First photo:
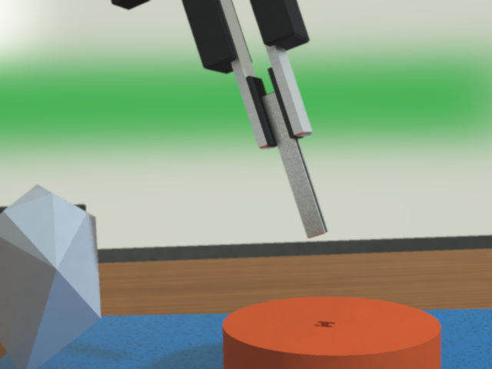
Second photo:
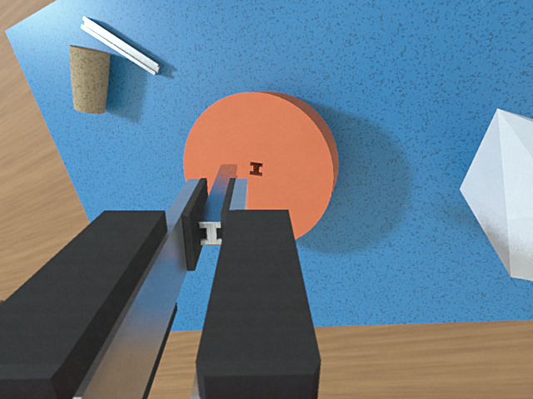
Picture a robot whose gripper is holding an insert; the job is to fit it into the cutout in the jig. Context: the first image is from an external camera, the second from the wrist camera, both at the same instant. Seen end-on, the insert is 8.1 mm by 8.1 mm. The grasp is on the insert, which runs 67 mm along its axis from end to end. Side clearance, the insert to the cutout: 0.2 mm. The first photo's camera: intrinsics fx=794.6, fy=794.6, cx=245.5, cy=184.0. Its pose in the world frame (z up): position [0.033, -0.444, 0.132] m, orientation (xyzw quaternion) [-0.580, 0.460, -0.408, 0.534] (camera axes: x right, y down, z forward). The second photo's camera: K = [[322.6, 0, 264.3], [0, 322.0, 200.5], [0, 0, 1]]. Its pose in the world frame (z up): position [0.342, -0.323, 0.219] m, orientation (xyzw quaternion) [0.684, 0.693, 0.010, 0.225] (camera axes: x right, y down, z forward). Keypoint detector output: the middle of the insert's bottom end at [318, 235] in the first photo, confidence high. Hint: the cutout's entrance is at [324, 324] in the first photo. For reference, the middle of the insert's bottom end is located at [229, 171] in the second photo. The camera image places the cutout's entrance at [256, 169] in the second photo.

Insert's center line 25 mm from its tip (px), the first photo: [300, 181]
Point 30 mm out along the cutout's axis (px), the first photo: [323, 260]
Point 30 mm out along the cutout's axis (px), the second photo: [238, 181]
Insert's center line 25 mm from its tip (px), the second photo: [224, 188]
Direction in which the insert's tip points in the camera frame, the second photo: [-0.02, -0.38, 0.93]
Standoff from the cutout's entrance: 0.0429 m
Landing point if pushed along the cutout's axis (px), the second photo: [257, 155]
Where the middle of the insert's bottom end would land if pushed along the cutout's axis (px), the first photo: [319, 329]
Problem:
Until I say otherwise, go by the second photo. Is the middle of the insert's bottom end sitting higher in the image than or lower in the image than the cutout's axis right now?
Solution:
Higher
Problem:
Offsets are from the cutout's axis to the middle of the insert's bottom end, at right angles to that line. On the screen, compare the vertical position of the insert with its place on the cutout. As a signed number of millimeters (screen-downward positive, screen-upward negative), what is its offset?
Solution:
-9.0 mm
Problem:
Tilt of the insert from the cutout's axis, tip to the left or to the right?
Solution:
Left
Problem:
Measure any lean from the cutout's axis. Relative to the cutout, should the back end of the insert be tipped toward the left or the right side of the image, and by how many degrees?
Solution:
Toward the left side, 18 degrees
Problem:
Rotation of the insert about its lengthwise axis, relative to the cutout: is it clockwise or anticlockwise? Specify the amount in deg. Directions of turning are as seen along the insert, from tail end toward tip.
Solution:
Anticlockwise, 3 degrees
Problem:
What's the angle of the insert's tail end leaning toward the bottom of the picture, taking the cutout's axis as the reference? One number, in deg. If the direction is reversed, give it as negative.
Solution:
+2
